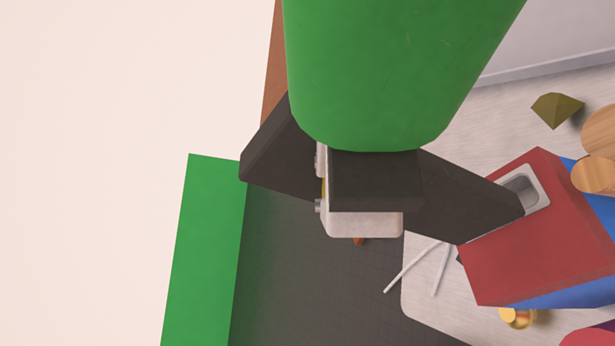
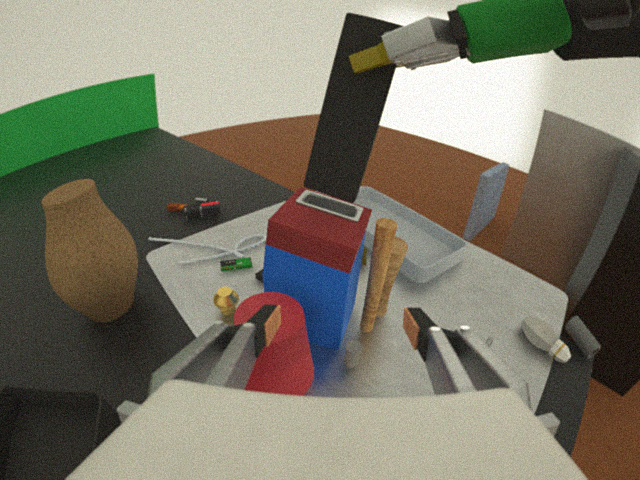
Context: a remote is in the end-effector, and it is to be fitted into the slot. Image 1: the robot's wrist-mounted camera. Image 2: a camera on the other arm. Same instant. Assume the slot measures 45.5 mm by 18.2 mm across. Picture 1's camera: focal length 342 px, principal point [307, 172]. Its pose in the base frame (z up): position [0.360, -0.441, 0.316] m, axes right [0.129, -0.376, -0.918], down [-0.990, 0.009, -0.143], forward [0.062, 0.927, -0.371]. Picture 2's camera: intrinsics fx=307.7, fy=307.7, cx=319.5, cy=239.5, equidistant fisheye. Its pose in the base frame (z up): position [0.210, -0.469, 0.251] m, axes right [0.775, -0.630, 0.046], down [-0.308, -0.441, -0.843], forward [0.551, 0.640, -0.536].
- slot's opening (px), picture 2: [330, 204]
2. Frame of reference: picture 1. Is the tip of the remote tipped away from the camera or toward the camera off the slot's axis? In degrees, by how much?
toward, 1°
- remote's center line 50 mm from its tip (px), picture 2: [346, 131]
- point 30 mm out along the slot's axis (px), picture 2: [337, 172]
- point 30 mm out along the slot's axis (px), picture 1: [461, 195]
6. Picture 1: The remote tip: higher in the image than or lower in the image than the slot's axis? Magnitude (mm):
lower, 9.7 mm
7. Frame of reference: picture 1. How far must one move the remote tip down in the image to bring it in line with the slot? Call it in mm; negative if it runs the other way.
-9.7
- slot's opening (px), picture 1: [494, 205]
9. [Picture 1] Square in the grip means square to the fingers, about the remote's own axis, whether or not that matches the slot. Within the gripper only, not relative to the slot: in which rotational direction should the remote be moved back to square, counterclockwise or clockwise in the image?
Clockwise
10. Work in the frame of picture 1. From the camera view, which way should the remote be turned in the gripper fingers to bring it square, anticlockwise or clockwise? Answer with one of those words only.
clockwise
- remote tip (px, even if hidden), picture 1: [485, 220]
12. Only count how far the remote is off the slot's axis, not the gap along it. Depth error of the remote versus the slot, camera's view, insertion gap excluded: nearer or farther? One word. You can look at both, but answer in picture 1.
nearer
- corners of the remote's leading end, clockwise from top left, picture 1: [452, 225], [515, 193], [525, 214], [458, 245]
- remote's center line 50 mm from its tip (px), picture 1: [421, 196]
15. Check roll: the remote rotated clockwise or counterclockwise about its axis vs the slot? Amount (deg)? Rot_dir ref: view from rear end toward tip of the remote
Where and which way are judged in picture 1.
0°
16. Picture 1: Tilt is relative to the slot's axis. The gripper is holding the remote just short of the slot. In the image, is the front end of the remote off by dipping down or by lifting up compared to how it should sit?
down
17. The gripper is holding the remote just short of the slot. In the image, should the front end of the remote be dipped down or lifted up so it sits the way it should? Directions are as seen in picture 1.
up
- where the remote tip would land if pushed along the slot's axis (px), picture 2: [325, 210]
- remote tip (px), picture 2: [329, 192]
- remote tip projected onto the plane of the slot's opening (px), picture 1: [503, 225]
